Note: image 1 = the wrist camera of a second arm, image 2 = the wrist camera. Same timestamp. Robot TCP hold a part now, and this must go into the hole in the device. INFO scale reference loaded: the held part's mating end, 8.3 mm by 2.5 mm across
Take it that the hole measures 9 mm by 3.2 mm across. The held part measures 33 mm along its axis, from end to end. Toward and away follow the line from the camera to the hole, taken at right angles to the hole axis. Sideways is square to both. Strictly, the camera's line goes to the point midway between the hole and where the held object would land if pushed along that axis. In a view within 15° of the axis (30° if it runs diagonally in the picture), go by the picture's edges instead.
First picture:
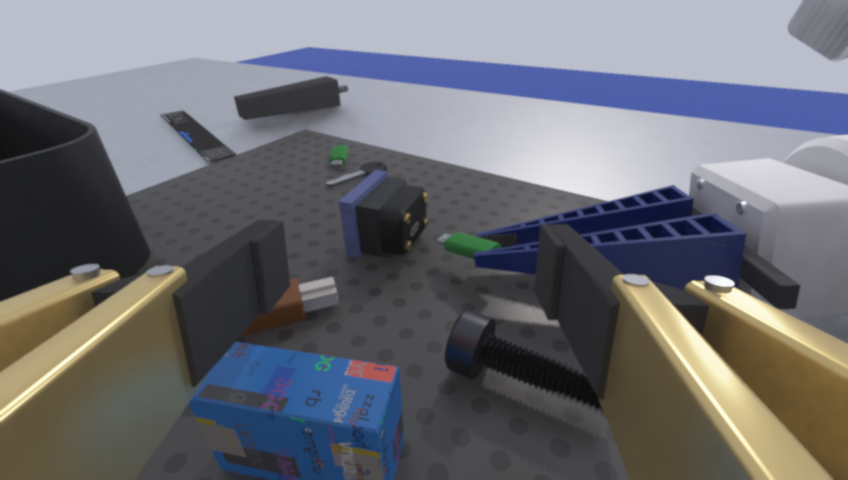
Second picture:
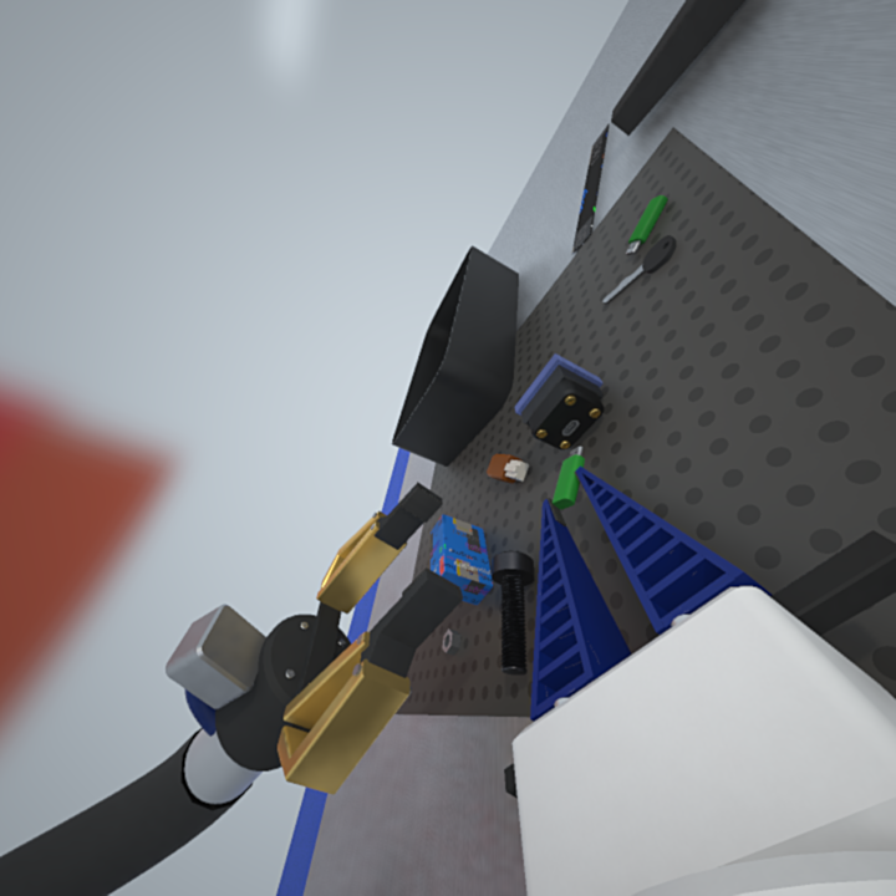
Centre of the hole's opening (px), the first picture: (414, 228)
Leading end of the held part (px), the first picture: (441, 238)
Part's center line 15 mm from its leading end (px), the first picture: (463, 244)
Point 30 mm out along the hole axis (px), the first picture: (470, 239)
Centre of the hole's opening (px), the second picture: (570, 428)
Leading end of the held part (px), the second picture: (576, 449)
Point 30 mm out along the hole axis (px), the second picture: (584, 464)
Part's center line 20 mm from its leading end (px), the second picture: (568, 481)
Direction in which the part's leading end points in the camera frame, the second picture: [0.38, -0.76, 0.52]
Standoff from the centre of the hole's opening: 15 mm
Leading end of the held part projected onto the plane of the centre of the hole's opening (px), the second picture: (569, 431)
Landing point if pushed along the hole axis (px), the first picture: (412, 233)
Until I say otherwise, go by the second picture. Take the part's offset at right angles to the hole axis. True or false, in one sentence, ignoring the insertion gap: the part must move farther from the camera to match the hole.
False, it must not move farther from the camera.
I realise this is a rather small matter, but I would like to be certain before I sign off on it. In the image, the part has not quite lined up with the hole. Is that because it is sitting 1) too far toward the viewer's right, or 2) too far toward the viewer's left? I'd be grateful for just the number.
2
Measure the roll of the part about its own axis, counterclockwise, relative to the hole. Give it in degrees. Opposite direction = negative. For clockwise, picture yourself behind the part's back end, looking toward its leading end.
0
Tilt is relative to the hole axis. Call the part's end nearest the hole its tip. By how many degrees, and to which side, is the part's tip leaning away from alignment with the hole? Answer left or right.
26 degrees, right
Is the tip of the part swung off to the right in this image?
Yes.
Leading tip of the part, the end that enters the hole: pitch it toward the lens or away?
Away
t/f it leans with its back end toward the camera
false
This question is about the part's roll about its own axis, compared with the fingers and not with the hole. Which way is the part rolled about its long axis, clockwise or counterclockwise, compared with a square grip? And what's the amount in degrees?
7° counterclockwise
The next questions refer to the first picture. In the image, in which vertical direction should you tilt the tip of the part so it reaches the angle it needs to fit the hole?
Down
